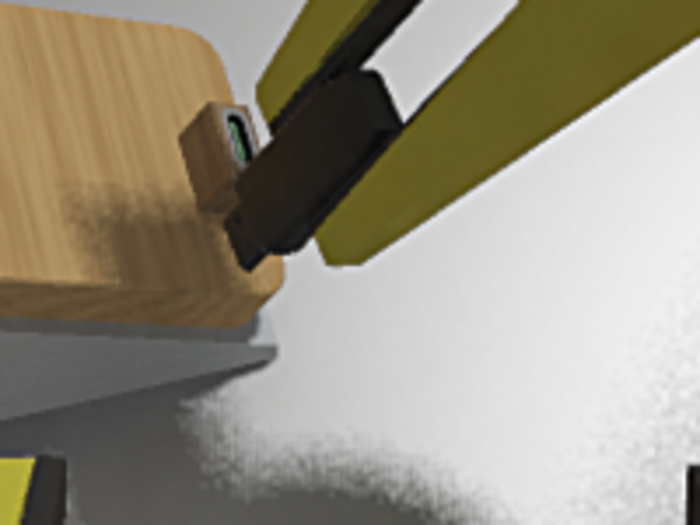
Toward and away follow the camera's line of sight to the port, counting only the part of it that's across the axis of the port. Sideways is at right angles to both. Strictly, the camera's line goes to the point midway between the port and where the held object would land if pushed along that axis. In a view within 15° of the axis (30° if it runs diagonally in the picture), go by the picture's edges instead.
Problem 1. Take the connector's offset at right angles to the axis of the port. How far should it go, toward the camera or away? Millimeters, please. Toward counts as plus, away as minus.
-24 mm
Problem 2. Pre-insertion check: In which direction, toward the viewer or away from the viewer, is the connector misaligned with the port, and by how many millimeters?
Toward the viewer, 24 mm
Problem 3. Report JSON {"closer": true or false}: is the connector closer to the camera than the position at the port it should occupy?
{"closer": true}
